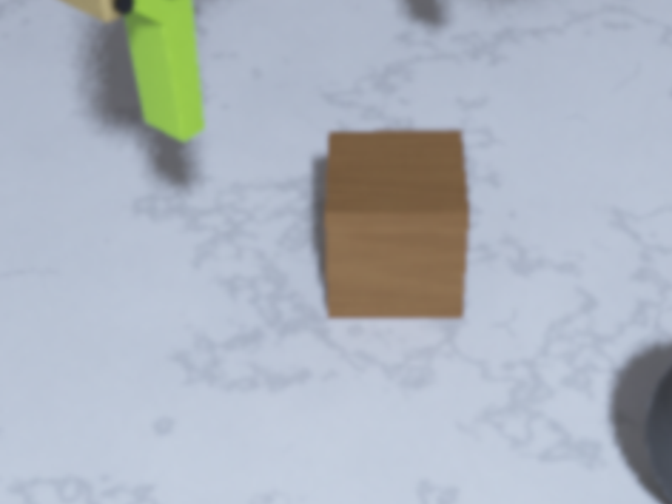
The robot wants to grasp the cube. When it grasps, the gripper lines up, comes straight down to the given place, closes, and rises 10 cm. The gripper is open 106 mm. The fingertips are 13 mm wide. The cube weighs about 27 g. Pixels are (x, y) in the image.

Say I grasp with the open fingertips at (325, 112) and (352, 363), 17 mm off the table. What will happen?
It's held firmly, and lifts cleanly.
